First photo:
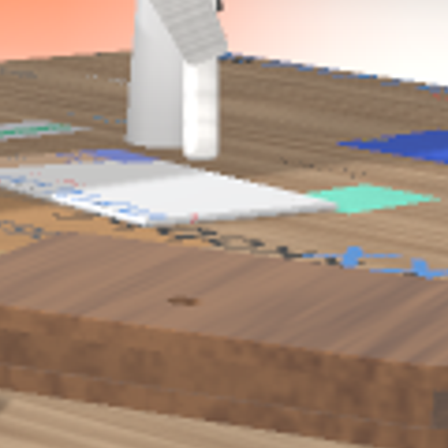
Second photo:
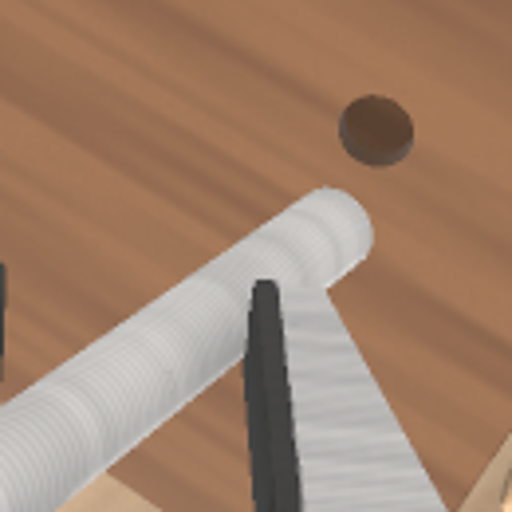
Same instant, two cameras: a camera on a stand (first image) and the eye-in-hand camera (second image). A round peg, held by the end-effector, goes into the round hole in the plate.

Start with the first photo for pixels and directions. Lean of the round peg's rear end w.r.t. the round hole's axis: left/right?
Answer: left

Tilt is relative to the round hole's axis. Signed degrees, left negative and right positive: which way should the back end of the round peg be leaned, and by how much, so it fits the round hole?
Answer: +3°

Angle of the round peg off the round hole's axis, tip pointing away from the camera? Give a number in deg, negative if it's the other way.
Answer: -18

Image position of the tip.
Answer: (200, 158)

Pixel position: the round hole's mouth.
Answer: (185, 301)

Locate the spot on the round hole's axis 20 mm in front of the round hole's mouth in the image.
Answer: (191, 201)

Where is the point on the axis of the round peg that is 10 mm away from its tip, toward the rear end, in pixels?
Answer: (200, 108)

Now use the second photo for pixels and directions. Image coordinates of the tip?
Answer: (338, 224)

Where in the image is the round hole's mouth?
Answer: (376, 131)

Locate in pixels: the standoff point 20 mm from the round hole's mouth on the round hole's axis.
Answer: (351, 202)

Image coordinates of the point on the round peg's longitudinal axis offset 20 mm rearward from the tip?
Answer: (215, 316)

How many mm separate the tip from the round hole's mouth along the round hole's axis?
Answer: 28.7 mm

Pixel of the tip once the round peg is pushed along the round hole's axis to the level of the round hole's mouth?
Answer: (376, 118)

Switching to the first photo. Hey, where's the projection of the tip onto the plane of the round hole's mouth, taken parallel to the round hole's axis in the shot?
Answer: (191, 301)
